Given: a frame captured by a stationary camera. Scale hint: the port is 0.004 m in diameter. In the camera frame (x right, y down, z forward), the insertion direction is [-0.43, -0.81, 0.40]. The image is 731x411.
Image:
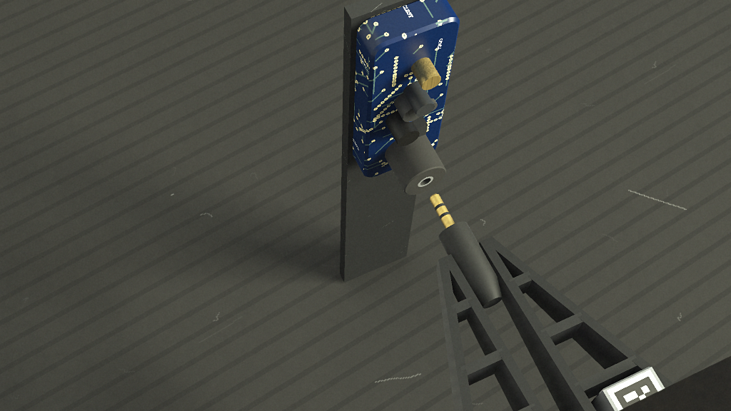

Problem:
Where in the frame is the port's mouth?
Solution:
[425, 181]

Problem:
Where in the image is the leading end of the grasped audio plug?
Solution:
[433, 195]

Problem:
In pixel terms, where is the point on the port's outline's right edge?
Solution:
[430, 178]

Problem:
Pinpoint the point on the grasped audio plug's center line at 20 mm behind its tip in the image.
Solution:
[461, 246]

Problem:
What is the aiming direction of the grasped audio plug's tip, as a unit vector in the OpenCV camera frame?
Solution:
[-0.42, -0.81, 0.40]

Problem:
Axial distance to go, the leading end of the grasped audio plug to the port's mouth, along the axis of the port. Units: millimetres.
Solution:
5.9 mm

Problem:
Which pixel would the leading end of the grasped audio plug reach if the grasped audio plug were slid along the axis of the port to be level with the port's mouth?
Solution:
[425, 181]

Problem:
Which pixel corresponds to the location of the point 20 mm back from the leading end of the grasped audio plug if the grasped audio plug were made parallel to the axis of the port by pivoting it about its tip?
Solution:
[461, 245]

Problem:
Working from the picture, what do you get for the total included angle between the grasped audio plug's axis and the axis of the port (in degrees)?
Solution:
0
